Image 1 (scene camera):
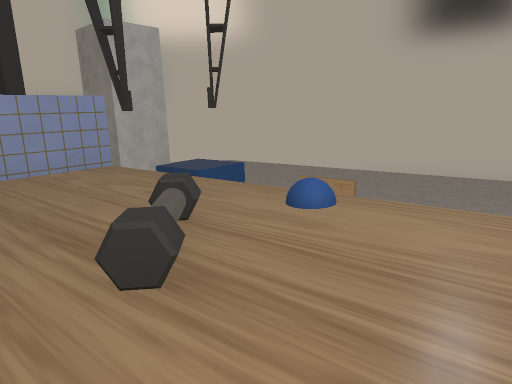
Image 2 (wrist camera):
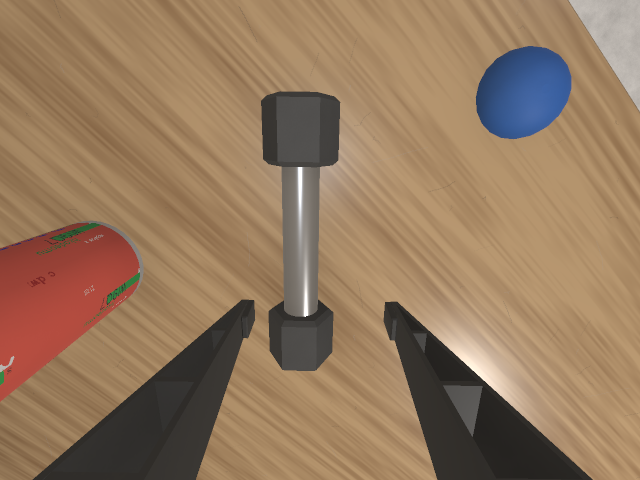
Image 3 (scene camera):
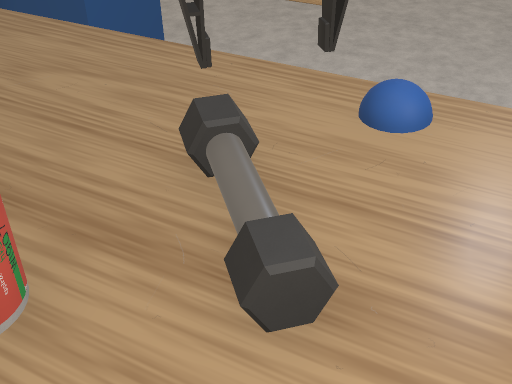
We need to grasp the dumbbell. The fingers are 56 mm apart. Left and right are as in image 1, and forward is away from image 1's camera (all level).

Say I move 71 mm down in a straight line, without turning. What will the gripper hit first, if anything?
Nothing
